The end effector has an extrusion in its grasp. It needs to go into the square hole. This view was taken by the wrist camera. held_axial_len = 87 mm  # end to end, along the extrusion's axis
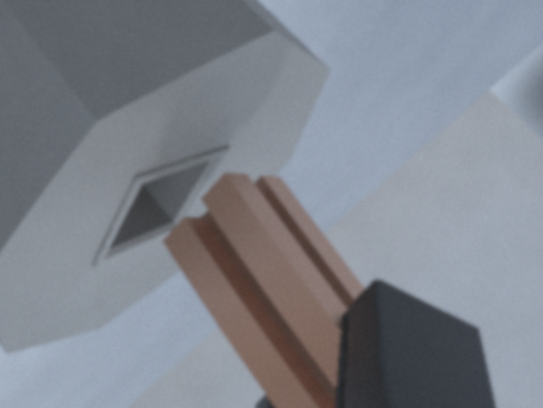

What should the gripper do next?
Tilt the extrusion's rear end 7 degrees right and 5 degrees to the far side, pivoting on its tip. Roll it 15 degrees counterclockwise, as seen from its rear end. Shift the extrusion 9.2 mm left and 0.6 mm to the near side. Then push it straight in.
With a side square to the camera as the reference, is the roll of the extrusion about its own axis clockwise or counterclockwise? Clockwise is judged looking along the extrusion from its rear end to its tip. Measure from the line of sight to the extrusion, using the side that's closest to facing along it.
Counterclockwise
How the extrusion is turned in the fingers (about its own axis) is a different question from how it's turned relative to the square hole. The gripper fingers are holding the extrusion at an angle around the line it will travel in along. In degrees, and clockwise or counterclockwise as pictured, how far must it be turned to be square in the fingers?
15 degrees, counterclockwise
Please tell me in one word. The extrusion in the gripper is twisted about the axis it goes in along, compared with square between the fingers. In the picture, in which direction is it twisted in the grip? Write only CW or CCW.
CW
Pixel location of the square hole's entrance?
(162, 207)
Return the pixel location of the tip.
(222, 207)
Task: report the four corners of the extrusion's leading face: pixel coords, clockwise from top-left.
(224, 172), (280, 176), (221, 237), (162, 241)
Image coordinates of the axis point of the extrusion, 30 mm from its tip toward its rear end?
(308, 328)
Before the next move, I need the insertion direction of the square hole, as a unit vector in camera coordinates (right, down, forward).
[-0.70, -0.70, 0.14]
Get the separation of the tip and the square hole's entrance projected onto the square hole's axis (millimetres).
8.4 mm
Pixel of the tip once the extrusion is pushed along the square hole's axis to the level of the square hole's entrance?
(196, 178)
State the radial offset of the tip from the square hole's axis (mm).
9.3 mm
